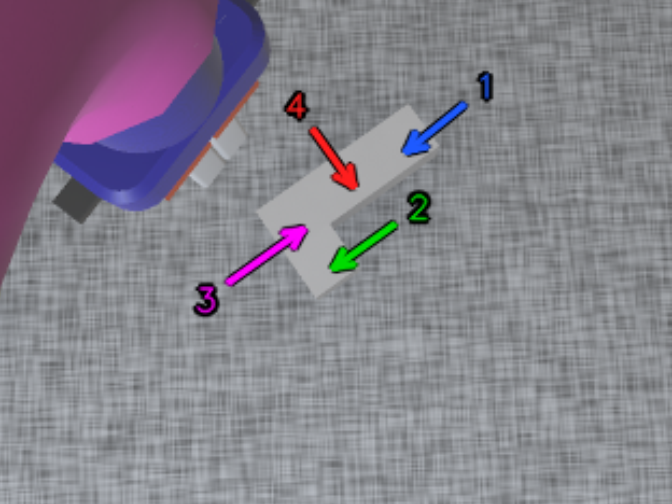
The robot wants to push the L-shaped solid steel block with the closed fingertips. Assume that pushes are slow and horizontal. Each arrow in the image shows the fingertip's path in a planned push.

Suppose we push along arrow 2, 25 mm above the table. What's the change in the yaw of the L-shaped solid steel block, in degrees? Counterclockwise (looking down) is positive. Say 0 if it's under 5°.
-20
